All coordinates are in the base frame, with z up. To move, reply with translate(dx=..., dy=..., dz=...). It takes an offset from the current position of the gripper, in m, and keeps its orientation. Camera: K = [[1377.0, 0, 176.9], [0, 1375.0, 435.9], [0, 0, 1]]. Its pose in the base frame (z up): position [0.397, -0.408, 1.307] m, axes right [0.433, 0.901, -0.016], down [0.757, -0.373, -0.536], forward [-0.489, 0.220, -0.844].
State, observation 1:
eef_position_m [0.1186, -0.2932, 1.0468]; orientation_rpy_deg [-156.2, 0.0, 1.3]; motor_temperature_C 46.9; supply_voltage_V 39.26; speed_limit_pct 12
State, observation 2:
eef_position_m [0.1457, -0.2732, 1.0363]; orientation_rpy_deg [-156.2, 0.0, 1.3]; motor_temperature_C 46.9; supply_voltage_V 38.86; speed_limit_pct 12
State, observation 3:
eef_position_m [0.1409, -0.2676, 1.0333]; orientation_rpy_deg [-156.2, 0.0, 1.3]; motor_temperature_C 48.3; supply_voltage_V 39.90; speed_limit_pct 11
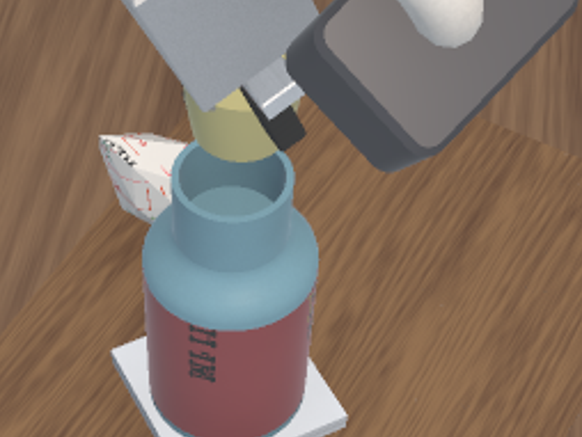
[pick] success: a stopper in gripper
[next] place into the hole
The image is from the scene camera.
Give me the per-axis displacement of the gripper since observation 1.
[0.0223, 0.0256, -0.0135]
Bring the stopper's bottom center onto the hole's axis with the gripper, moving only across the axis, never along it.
translate(dx=-0.0049, dy=0.0002, dz=0.0000)
